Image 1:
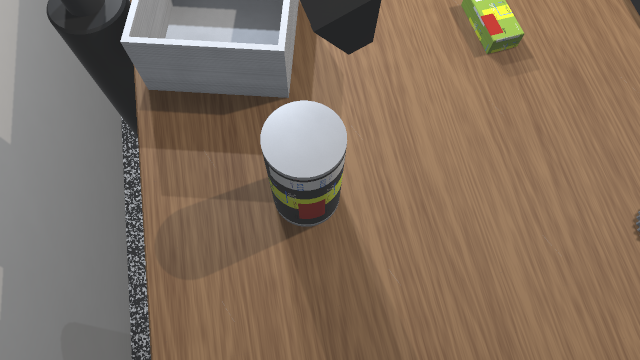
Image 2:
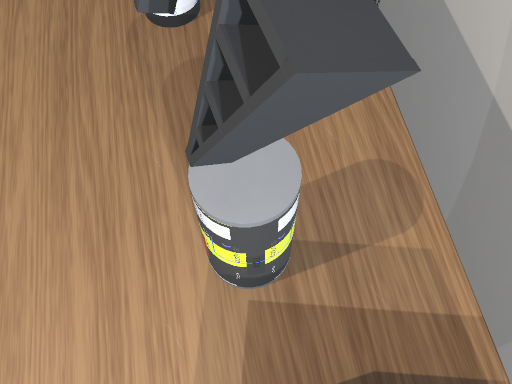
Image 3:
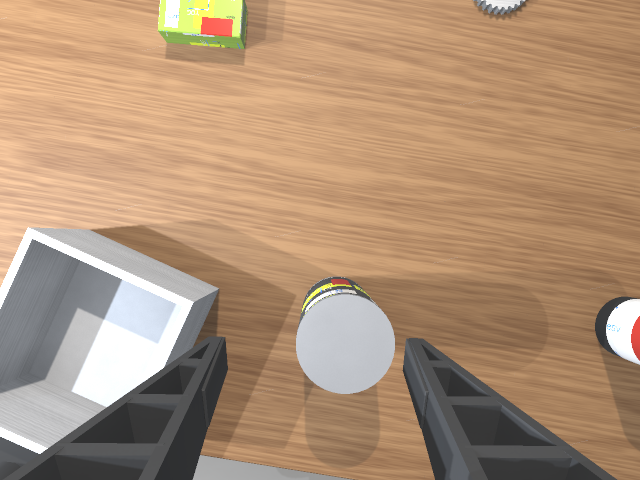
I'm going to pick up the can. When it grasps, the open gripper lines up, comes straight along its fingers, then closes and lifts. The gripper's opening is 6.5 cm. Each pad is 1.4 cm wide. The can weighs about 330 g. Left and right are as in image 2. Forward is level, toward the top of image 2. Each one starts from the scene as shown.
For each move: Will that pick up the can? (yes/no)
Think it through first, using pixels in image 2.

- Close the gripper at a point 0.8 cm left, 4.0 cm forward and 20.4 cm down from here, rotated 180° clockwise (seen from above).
Open fingertips: [199, 182] and [225, 256]
Their height above the table: 3.4 cm
Way in: a finger hits the can at [208, 236].
Answer: no

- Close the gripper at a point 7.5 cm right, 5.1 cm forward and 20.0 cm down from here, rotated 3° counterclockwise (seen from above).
Open fingertips: [303, 167] and [342, 238]
Their height above the table: 3.7 cm
Way in: clear.
Between the pads: nothing. They close 2.2 cm to the side of it.
Answer: no
